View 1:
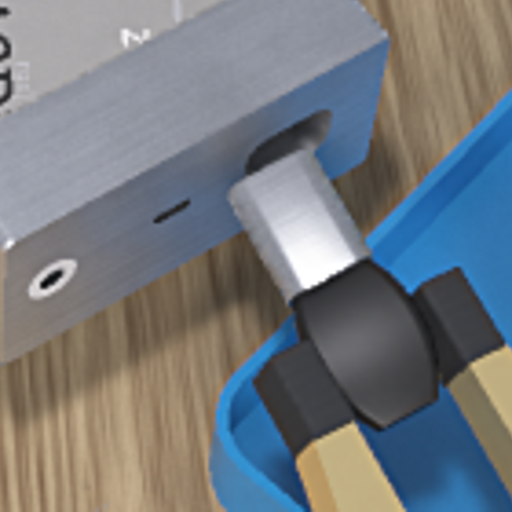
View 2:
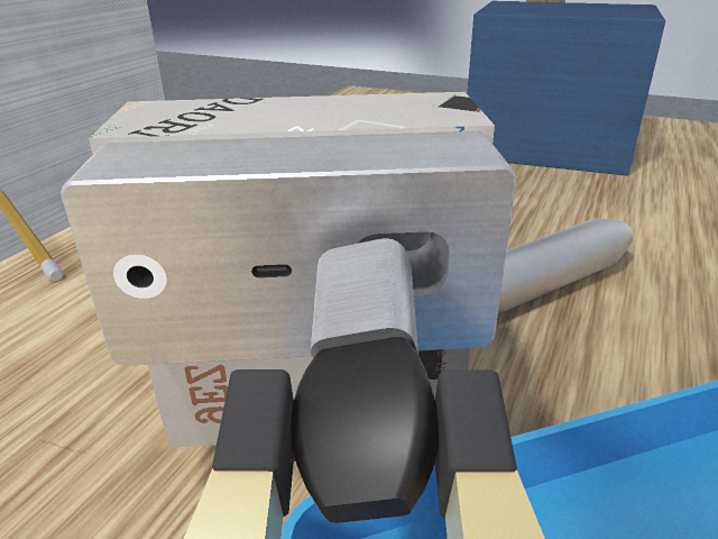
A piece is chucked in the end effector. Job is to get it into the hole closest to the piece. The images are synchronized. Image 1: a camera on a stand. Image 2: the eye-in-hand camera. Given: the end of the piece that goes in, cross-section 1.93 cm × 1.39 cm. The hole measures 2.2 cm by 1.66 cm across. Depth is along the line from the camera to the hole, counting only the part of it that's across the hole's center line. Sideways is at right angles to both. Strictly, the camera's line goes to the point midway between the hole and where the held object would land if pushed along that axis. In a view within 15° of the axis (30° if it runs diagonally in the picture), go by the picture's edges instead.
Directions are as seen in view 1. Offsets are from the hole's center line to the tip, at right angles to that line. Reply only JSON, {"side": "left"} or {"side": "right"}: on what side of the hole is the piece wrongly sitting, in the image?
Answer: {"side": "left"}
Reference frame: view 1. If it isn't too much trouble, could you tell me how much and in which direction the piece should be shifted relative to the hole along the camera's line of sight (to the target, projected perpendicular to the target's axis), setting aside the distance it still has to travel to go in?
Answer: 6 mm away from the camera
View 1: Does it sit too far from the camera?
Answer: No.
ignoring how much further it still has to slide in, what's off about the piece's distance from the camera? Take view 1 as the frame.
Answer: it's too close
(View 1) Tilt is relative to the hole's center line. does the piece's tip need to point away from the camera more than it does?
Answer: yes
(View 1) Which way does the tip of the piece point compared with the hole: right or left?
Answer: Right
